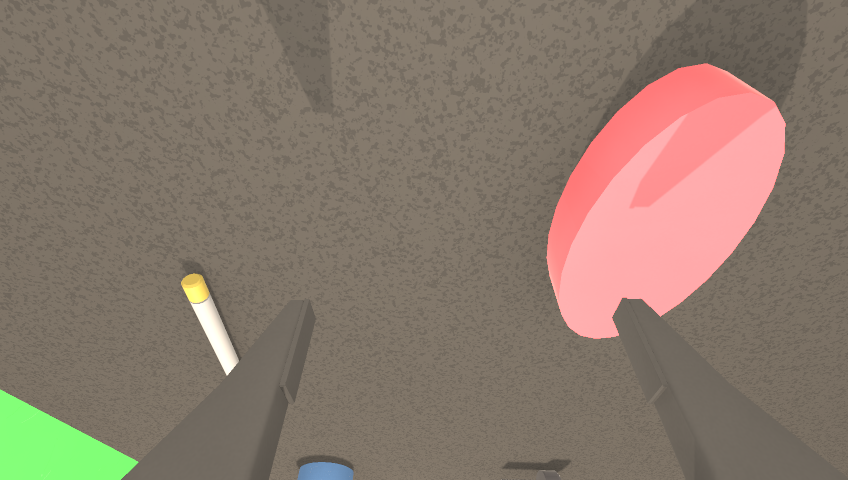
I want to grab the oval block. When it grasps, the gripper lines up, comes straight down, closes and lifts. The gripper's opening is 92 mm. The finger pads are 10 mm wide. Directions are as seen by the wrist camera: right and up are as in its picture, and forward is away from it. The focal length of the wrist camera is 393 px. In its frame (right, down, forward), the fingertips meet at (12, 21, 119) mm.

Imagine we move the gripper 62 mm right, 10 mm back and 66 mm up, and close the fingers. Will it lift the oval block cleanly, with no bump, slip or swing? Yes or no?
No

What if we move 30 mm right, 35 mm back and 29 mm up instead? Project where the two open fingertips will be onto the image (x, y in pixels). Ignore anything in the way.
(407, 203) and (839, 199)

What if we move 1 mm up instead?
(312, 304) and (616, 302)

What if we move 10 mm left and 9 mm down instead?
(280, 337) and (583, 336)

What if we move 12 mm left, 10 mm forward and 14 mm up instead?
(286, 261) and (564, 259)

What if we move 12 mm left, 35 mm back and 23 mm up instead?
(212, 229) and (641, 226)

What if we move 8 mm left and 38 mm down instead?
(288, 433) and (591, 434)

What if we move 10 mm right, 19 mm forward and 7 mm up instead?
(355, 280) and (617, 278)
